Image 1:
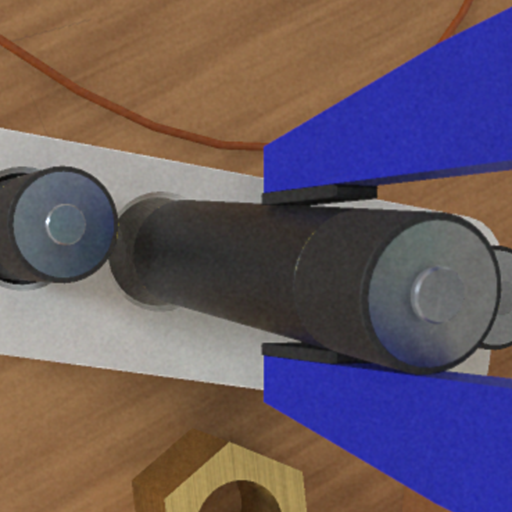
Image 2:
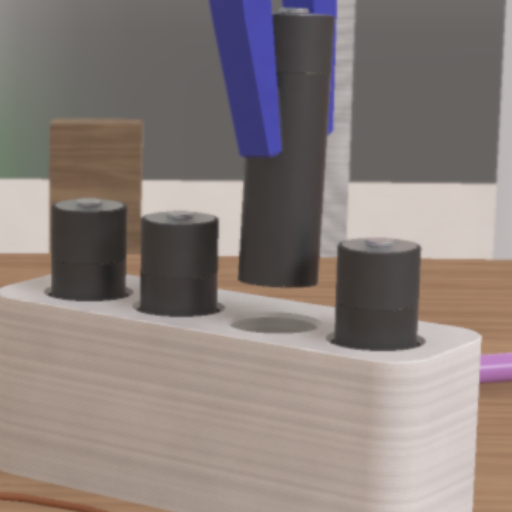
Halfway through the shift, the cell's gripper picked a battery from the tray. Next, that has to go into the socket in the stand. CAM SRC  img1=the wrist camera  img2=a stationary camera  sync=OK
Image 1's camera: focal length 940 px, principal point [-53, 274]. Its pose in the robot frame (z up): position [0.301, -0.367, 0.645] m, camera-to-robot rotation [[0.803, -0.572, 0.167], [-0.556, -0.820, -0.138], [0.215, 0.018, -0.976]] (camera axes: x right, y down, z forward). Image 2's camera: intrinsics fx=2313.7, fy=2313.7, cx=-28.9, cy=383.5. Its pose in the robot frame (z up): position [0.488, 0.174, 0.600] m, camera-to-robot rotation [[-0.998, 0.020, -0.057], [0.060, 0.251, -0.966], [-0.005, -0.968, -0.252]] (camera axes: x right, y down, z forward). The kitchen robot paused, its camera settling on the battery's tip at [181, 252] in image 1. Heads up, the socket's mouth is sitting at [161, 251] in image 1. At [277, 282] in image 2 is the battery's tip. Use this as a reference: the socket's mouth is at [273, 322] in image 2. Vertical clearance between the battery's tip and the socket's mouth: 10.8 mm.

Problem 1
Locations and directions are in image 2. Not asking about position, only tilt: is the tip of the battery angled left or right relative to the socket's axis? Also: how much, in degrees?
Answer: 2 degrees left

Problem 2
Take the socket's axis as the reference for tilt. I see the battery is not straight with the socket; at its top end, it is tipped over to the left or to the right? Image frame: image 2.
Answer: It is tipped to the right.

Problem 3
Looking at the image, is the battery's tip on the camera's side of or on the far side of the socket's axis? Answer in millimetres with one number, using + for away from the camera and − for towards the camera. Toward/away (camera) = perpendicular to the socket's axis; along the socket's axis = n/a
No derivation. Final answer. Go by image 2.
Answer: 0

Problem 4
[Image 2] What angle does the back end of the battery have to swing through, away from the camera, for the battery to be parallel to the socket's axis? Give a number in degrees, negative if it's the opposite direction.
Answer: -4

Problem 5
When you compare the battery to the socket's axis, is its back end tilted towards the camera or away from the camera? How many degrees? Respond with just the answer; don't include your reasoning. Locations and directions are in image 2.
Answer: 4 degrees away

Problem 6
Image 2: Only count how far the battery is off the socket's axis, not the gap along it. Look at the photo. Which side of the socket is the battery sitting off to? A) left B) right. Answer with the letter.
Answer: B

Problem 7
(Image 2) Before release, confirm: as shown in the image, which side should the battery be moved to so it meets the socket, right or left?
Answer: Left
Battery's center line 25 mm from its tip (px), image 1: [247, 263]
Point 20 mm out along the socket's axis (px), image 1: [207, 251]
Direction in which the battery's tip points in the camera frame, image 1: [-0.22, -0.10, 0.97]
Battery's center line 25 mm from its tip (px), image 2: [283, 188]
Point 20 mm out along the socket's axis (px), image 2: [276, 248]
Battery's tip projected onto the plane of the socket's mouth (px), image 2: [276, 322]
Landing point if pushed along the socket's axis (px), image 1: [158, 252]
